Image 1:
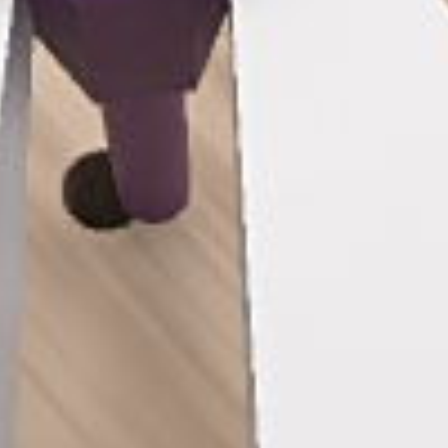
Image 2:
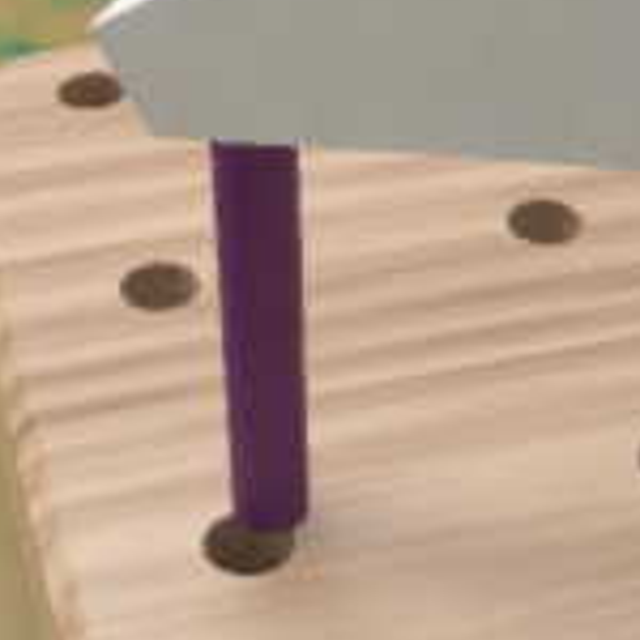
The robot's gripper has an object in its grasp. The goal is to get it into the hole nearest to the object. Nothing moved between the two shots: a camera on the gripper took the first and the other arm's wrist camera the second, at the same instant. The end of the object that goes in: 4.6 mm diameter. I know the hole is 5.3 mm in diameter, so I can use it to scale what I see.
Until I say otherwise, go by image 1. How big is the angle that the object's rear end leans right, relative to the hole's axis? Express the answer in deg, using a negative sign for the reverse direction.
0

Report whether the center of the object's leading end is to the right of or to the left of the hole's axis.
Right

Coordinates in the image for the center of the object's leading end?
[154, 188]

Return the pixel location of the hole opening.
[104, 190]

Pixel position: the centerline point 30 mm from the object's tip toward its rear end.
[133, 30]

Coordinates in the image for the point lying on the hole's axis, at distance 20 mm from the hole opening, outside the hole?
[82, 94]

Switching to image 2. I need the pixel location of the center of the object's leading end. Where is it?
[270, 507]

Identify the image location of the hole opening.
[249, 542]

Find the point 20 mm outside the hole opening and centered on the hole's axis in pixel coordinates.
[233, 267]

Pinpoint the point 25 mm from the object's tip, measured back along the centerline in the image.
[254, 155]

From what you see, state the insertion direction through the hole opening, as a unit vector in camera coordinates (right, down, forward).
[0.04, 0.69, 0.72]

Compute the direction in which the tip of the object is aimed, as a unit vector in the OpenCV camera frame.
[0.04, 0.69, 0.72]

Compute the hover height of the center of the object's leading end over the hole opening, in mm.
0.2 mm

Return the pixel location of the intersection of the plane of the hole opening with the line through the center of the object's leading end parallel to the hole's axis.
[271, 509]

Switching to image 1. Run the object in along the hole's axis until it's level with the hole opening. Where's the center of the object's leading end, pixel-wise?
[154, 189]
